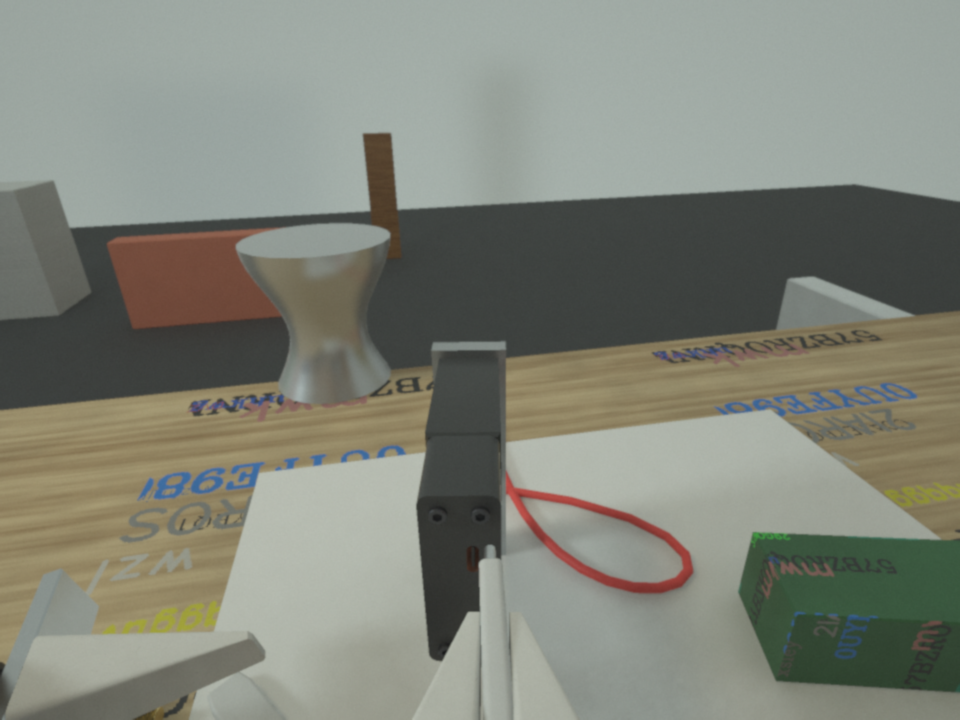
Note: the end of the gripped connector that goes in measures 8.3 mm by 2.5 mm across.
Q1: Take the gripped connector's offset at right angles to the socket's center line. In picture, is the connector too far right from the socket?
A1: Yes

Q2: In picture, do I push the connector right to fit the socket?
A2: No

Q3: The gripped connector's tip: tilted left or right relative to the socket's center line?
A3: Left

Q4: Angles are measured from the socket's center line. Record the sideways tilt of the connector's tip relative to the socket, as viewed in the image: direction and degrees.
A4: Left, 2°

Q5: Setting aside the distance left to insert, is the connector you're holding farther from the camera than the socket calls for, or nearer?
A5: Nearer
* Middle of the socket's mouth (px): (472, 559)
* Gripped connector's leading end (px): (489, 557)
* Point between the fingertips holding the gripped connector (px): (494, 628)
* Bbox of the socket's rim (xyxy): [466, 546, 479, 572]
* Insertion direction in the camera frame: [0.02, -0.42, 0.91]
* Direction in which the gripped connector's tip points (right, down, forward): [-0.02, -0.42, 0.91]
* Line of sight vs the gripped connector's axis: 45°
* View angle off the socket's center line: 45°
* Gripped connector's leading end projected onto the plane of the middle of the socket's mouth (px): (489, 530)
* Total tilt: 2°
